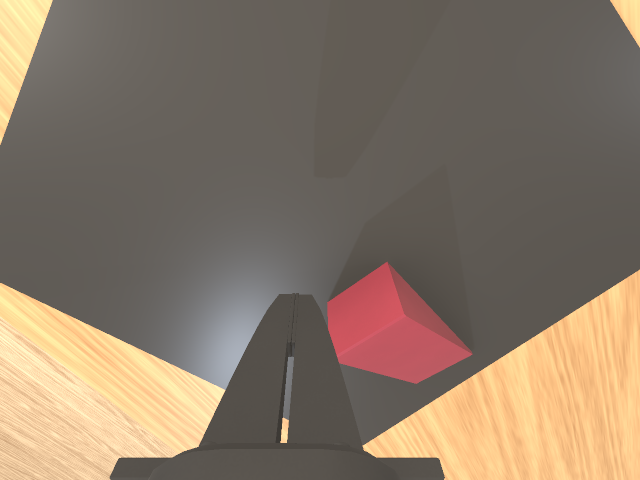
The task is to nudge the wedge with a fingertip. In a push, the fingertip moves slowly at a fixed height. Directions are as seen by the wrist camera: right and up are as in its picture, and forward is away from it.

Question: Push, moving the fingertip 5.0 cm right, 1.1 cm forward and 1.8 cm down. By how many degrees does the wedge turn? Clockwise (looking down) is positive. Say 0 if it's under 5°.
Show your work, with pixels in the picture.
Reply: The push goes from (295, 300) to (388, 330).
In the picture, it goes mostly right.
The center of mass is at (394, 332). Projected to the push's height, it's at (403, 365).
The push's line passes above the center of mass.
Pushing right, above the center of mass, turns it clockwise.
Answer: 13

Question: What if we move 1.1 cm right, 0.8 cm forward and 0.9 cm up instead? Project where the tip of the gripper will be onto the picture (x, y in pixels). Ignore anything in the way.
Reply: (317, 281)

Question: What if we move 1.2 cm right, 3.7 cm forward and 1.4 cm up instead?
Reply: (320, 266)
